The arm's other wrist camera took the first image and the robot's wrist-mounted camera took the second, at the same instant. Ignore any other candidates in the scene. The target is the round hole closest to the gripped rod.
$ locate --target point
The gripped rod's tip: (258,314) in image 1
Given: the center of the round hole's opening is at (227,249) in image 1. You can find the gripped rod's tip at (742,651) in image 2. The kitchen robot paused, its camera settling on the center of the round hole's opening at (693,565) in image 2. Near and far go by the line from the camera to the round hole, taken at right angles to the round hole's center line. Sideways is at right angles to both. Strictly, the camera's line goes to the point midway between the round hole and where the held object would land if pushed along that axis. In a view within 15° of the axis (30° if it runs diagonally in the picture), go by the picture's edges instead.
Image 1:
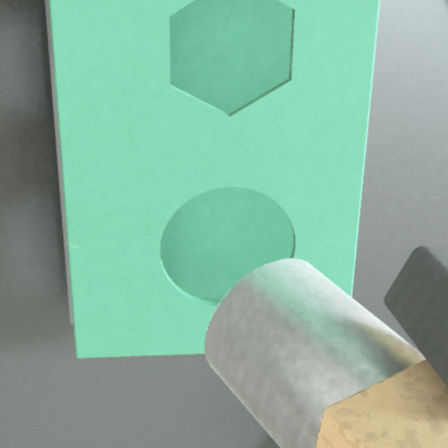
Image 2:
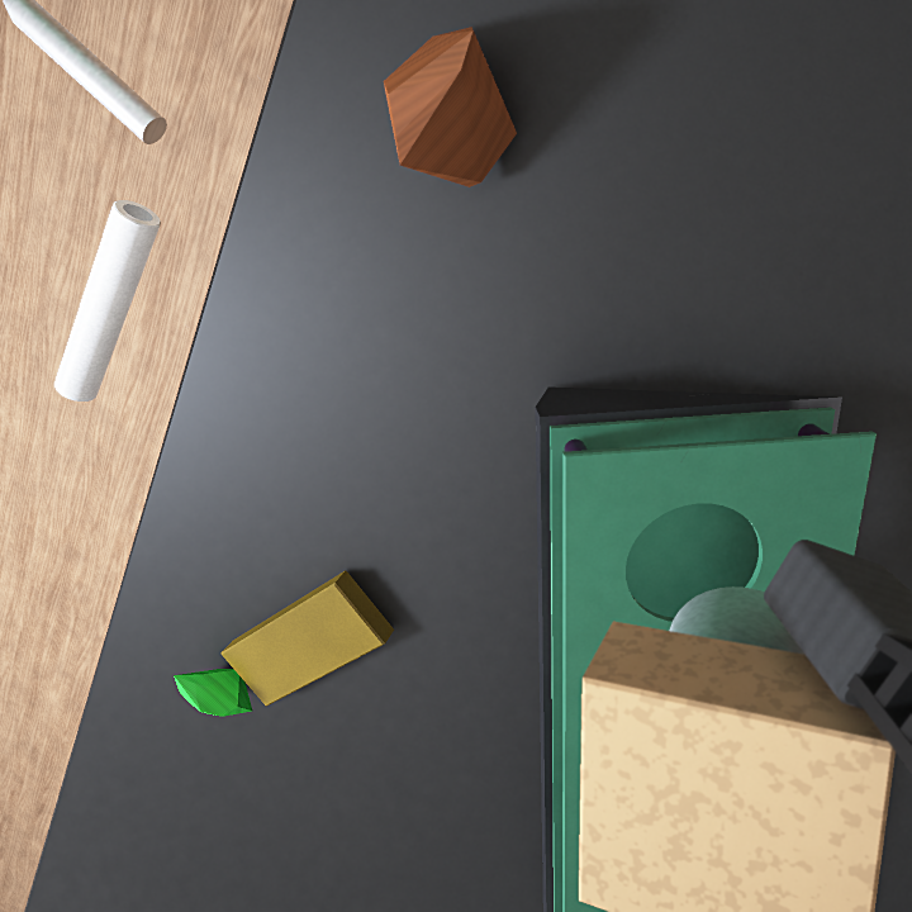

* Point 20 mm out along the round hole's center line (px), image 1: (245,296)
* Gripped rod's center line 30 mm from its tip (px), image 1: (383,434)
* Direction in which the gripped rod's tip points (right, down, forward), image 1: [-0.44, -0.44, 0.78]
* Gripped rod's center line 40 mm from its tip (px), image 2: (723,784)
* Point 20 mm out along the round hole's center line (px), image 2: (729,617)
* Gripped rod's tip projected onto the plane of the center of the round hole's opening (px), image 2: (689,570)
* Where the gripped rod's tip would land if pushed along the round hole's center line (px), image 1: (231,243)
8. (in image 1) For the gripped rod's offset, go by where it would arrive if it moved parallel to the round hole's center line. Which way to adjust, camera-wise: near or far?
Far.
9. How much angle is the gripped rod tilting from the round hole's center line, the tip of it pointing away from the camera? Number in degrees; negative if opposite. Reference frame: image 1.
-19
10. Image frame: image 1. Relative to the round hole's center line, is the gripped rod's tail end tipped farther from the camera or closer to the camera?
Farther
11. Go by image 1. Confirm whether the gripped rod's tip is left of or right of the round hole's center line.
Right
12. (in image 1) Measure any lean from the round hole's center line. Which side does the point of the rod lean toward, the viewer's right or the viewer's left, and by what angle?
The viewer's left, 22°
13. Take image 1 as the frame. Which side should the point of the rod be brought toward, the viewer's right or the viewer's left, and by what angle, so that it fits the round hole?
The viewer's right, 22°
